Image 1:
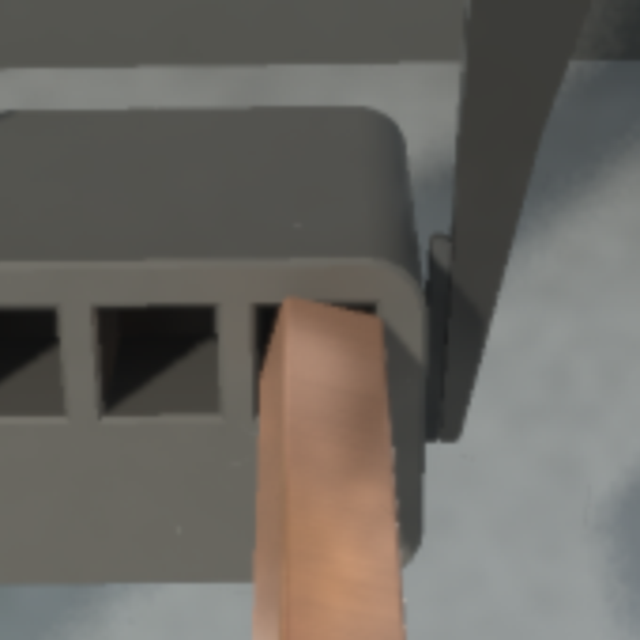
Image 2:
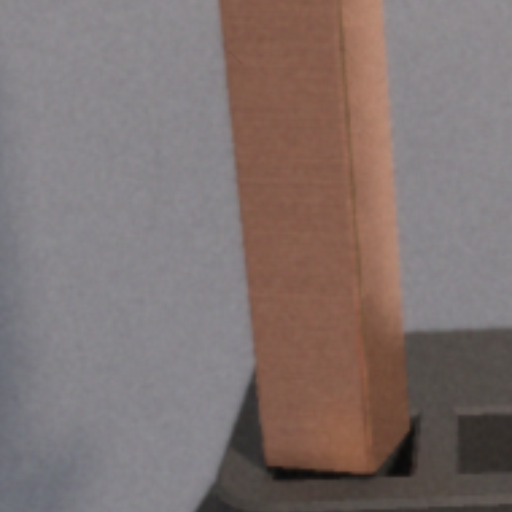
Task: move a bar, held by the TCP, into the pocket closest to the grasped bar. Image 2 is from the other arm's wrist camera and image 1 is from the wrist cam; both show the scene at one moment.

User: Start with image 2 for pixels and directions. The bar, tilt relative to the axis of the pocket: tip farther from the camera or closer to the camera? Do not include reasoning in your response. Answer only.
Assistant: closer
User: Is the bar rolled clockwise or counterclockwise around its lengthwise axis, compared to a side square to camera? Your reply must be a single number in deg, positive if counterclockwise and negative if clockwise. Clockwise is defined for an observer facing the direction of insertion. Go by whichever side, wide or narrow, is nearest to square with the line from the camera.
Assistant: -23
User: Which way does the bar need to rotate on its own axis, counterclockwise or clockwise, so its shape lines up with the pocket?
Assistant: counterclockwise
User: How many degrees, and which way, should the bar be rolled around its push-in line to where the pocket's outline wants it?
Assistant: 16° counterclockwise.
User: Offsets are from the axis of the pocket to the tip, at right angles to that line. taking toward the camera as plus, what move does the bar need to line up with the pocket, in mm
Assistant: -1.4 mm
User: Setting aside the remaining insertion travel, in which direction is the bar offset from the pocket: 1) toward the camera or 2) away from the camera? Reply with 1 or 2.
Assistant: 1
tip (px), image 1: (321, 351)
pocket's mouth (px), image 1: (316, 362)
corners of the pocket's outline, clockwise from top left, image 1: (255, 307), (376, 306), (376, 415), (258, 417)
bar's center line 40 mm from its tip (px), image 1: (325, 588)
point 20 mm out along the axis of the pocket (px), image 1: (317, 456)
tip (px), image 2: (338, 445)
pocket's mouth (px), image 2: (346, 443)
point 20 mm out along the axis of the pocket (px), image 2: (327, 226)
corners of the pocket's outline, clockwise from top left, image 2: (287, 416), (415, 411), (410, 473), (270, 478)
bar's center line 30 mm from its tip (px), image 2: (310, 99)
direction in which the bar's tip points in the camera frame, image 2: [0.03, 0.95, 0.32]
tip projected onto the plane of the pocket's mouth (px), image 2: (339, 451)
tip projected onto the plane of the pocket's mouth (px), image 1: (321, 349)
